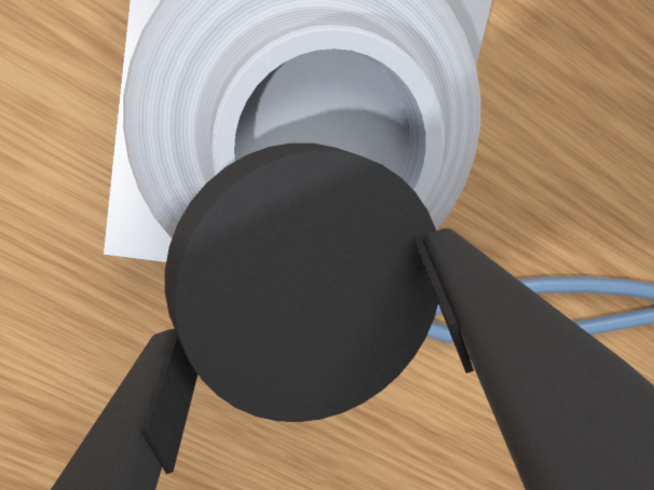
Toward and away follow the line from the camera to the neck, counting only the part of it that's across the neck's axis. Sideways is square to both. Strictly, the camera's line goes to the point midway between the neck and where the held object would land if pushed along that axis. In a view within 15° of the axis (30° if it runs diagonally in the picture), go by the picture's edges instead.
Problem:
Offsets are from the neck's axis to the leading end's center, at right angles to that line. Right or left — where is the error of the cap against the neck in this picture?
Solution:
Left
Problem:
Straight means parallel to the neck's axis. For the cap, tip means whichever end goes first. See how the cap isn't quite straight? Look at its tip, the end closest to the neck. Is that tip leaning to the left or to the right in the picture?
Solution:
Left
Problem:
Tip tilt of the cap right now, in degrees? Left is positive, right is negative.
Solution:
+11.2°
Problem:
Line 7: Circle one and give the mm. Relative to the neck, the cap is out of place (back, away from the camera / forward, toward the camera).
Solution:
Back, away from the camera, 18 mm
